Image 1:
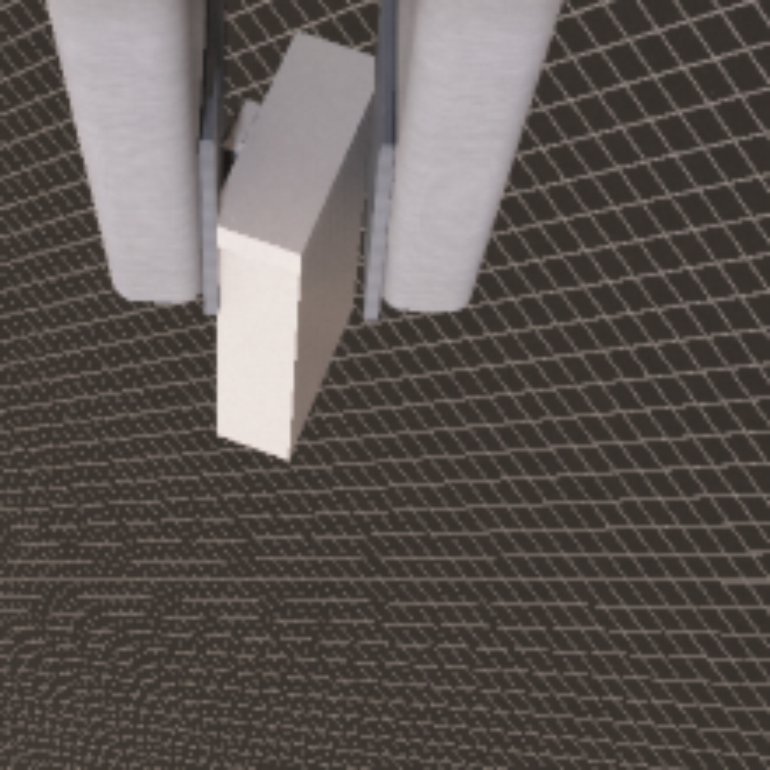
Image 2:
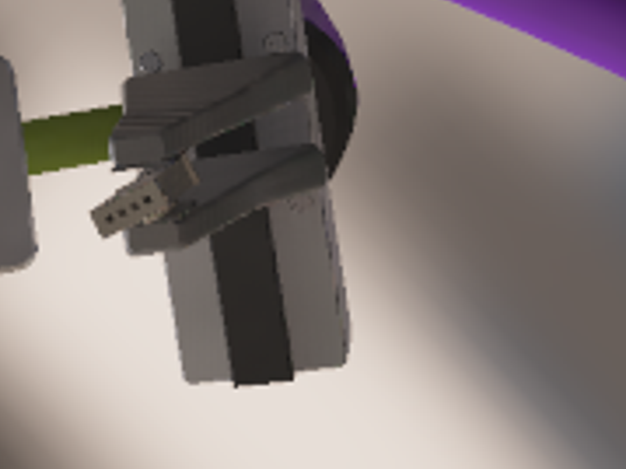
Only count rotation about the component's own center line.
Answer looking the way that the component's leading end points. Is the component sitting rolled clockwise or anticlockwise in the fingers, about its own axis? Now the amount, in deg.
Clockwise, 19°
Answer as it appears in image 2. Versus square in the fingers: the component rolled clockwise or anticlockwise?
Anticlockwise
